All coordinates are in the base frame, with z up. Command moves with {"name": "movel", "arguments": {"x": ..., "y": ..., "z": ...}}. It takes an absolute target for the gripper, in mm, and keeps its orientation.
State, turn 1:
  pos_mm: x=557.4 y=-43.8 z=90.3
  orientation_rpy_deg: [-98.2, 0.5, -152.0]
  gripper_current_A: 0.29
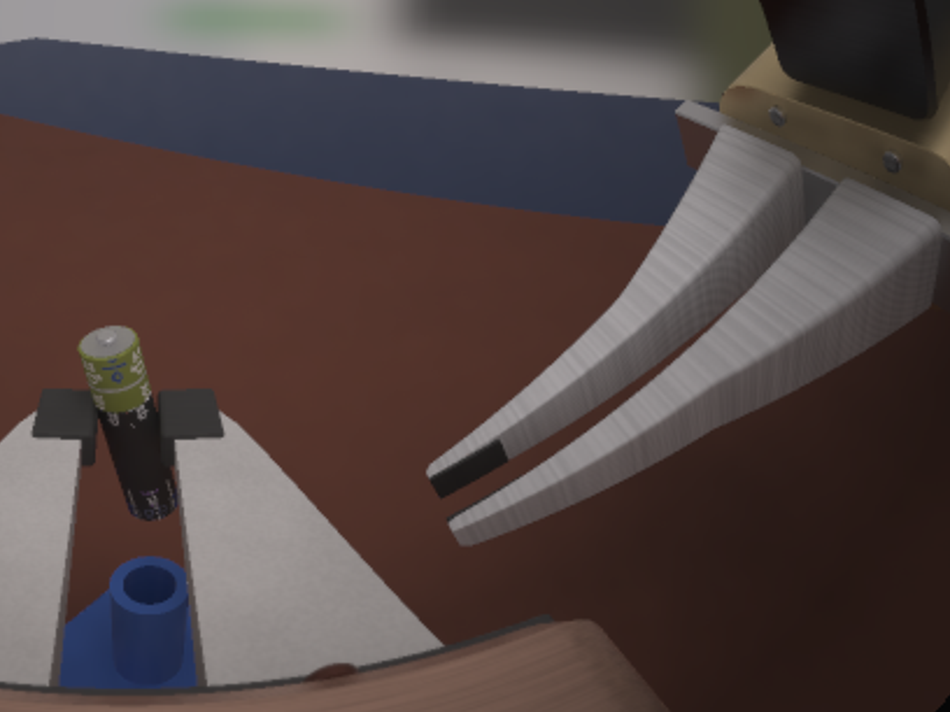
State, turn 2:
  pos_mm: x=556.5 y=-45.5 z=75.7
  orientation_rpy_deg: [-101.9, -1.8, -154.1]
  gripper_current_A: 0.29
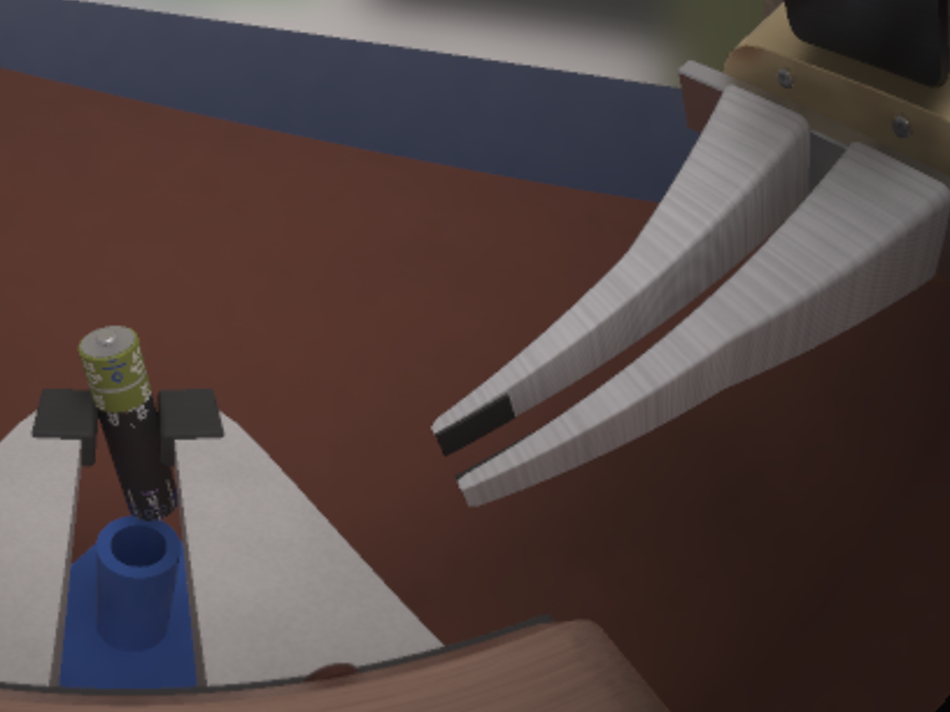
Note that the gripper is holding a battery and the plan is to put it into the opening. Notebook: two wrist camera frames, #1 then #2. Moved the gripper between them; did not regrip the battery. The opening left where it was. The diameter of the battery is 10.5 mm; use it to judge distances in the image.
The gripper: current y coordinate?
-45.5

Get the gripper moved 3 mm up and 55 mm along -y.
{"name": "movel", "arguments": {"x": 556.5, "y": -100.5, "z": 78.7}}

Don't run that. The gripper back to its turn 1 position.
{"name": "movel", "arguments": {"x": 557.4, "y": -43.8, "z": 90.3}}
